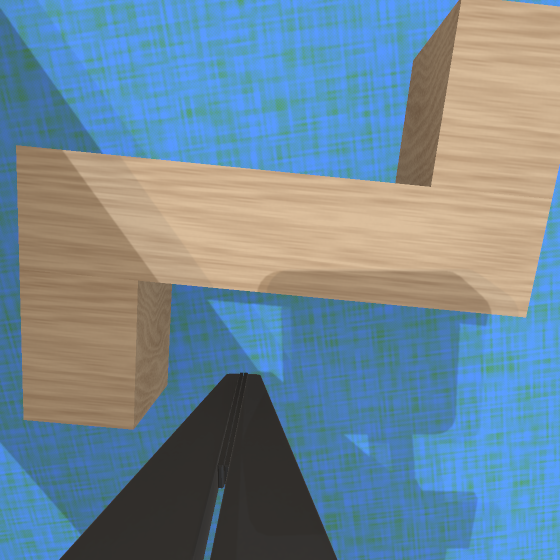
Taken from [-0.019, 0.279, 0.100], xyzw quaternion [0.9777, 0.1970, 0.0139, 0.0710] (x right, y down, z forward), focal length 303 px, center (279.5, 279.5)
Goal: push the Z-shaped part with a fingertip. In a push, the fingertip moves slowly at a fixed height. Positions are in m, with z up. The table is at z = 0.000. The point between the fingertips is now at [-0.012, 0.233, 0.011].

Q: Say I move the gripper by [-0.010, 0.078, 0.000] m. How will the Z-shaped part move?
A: It slides along with almost no turn.
